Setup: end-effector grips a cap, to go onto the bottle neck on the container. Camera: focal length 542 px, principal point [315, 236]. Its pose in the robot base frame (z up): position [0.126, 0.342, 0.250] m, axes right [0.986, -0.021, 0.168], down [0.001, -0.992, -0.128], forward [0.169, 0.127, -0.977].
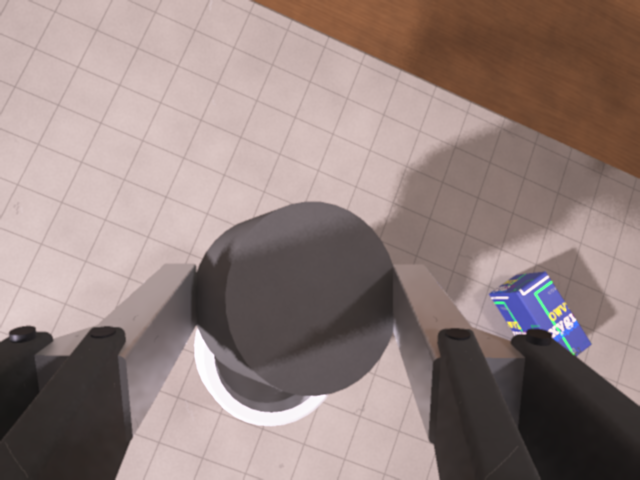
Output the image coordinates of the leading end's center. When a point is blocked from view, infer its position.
[272, 296]

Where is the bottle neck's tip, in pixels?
[273, 352]

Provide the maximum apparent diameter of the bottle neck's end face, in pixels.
140 px

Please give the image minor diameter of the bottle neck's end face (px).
135 px

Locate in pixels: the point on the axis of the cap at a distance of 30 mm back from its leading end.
[315, 296]

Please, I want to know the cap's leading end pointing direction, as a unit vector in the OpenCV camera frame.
[-0.45, 0.10, 0.89]

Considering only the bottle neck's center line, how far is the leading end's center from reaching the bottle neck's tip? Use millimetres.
Unclear when looking along the axis: probably 0 to 14 mm. A look from the side would settle it.

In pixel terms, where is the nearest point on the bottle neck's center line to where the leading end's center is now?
[276, 354]

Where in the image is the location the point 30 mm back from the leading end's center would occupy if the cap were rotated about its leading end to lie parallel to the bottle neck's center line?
[282, 294]

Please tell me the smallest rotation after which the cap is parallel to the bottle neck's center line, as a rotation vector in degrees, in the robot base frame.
[-2, -17, 0]

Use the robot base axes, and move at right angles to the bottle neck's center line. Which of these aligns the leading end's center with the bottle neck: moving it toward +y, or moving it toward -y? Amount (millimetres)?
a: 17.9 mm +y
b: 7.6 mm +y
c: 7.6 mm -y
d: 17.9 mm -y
d

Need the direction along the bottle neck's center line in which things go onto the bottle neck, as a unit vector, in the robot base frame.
[0.00, 0.00, -1.00]

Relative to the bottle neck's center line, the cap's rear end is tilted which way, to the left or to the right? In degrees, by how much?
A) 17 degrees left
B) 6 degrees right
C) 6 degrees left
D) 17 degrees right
D

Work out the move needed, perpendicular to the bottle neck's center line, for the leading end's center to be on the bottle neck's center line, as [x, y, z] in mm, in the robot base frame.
[1.1, -17.9, 0.0]

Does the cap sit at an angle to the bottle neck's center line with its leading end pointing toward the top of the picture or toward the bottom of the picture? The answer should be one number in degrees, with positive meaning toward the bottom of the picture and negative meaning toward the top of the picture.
-1

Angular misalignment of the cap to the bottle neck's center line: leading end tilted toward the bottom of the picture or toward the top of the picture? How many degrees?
up, 1 degree

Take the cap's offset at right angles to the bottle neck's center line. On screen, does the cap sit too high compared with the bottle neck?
Yes

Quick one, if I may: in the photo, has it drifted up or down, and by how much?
Up, 17.9 mm

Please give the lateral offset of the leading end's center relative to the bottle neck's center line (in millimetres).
18.0 mm
